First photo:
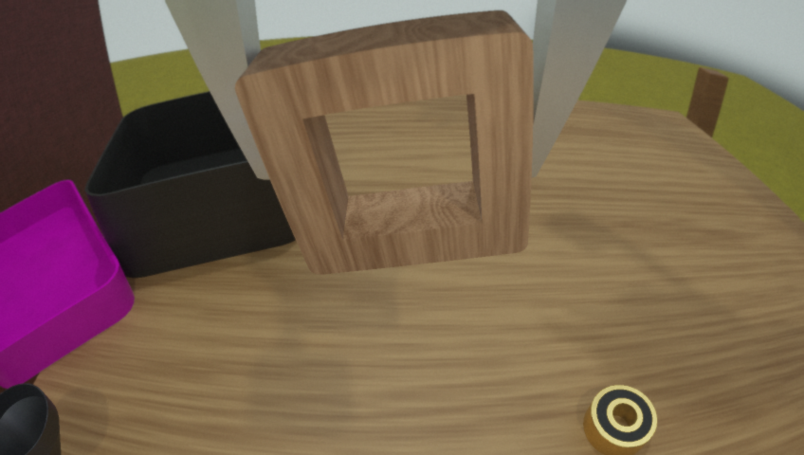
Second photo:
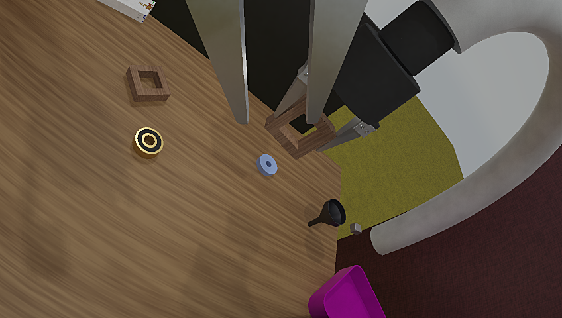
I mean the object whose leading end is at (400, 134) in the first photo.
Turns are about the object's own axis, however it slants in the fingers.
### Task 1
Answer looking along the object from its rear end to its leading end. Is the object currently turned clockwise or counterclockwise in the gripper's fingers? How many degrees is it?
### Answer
Counterclockwise, 9 deg

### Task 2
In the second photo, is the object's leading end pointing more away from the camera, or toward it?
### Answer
Toward

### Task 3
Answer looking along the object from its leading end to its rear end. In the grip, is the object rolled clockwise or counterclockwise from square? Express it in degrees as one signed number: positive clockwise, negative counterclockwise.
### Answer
9
